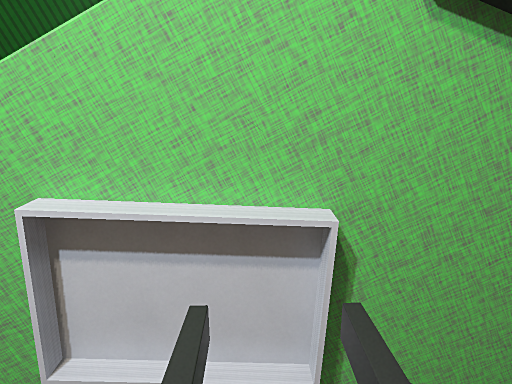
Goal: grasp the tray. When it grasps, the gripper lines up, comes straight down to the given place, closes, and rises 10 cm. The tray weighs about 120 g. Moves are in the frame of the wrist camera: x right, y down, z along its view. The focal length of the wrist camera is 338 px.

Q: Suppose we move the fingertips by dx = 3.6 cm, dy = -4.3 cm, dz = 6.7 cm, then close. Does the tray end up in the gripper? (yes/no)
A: no
